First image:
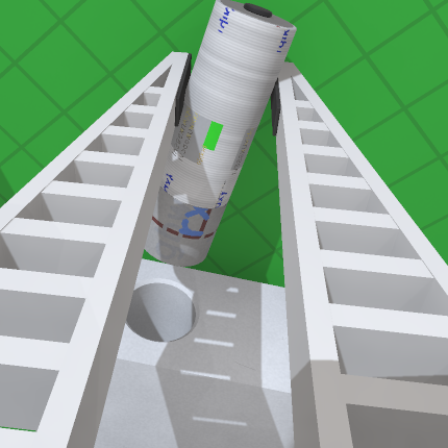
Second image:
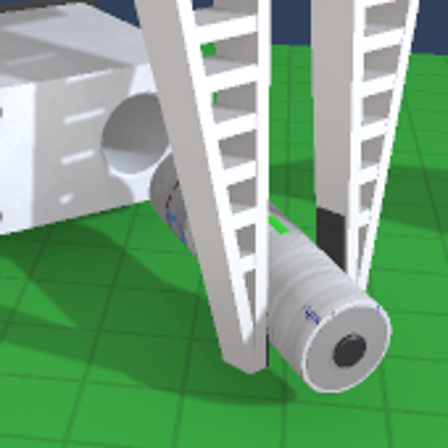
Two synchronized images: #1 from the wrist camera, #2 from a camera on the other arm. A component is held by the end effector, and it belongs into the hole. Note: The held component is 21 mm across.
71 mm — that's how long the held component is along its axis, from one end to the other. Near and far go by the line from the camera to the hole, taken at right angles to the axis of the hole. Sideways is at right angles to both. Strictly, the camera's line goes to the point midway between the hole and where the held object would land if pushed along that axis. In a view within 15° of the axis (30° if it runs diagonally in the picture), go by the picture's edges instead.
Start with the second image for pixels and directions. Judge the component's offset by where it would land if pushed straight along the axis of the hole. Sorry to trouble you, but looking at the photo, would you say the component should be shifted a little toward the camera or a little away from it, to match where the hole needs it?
toward
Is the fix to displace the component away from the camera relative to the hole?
No
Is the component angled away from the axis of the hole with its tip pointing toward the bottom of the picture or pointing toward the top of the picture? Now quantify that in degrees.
9° up
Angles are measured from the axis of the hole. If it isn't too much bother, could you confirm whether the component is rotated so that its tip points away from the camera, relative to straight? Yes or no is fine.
Yes
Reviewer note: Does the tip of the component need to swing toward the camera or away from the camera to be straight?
The tip needs to swing 3° toward the camera.
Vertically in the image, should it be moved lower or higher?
Higher
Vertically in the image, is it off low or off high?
Low
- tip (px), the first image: (172, 242)
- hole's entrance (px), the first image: (160, 308)
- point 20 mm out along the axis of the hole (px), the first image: (170, 257)
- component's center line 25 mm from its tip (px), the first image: (199, 169)
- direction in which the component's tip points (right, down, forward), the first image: [-0.32, 0.89, 0.32]
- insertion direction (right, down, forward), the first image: [-0.19, 0.89, 0.42]
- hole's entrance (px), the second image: (140, 135)
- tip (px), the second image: (187, 182)
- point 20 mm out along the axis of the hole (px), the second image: (184, 161)
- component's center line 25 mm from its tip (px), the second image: (236, 233)
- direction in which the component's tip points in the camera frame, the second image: [-0.43, -0.34, 0.84]
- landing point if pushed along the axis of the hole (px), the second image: (140, 153)
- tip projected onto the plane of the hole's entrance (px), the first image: (162, 295)
